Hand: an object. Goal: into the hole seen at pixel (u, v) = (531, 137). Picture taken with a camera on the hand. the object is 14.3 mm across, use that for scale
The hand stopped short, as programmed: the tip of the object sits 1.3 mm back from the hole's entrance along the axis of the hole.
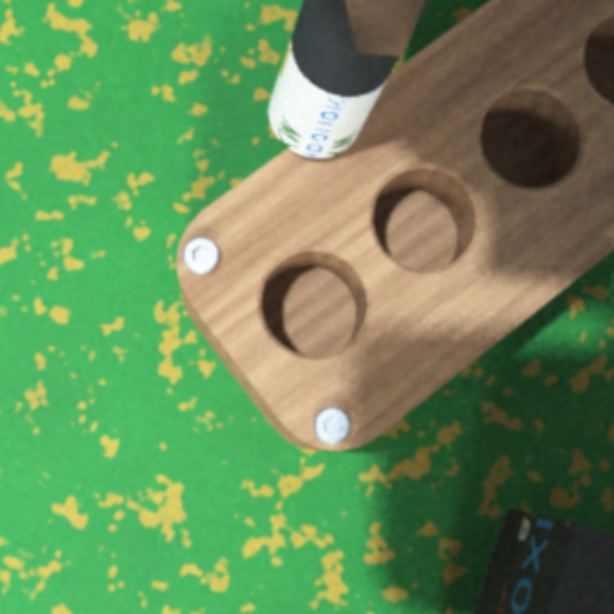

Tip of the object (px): (314, 115)
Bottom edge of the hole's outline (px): (533, 187)
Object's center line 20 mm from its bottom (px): (343, 48)
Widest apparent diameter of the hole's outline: 103 px
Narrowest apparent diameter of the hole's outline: 96 px
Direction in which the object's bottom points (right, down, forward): [-0.18, 0.27, 0.95]
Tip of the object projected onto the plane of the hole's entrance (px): (313, 118)
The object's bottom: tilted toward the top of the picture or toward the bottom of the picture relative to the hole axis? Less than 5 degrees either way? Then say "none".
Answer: Down
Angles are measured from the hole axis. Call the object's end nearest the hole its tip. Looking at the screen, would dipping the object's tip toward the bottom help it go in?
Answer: No
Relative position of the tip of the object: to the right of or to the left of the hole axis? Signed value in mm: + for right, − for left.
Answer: -34.2
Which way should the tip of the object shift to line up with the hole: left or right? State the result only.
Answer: Right
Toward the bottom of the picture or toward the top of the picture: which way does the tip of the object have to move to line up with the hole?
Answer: Down
